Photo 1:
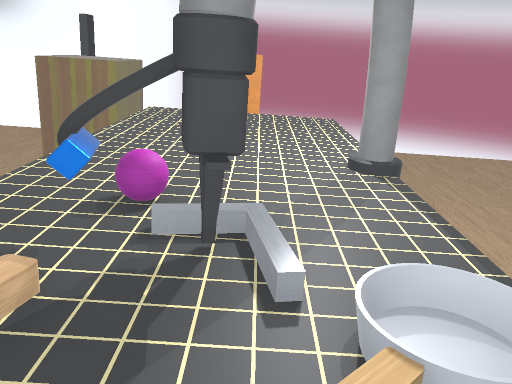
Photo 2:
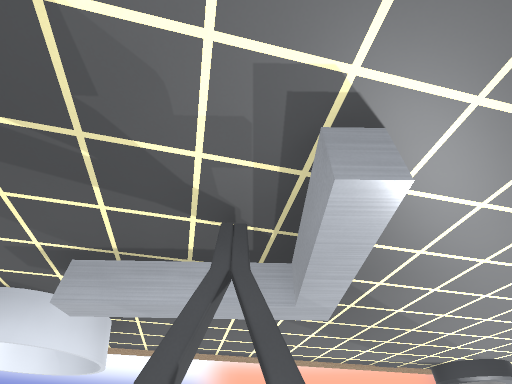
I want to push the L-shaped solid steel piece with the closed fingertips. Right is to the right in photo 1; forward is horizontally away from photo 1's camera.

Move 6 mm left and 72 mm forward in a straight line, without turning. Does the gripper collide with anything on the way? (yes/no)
yes
